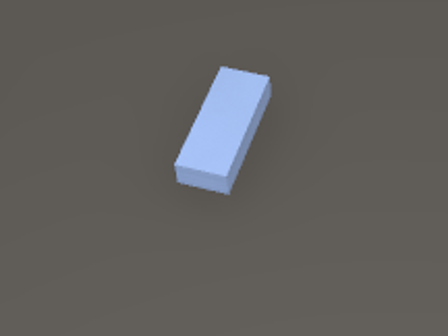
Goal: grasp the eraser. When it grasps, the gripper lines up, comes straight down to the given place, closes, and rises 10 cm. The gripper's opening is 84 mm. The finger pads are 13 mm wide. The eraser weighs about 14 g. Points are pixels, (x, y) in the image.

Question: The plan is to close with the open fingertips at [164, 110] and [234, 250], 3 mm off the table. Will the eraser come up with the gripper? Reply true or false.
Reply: false
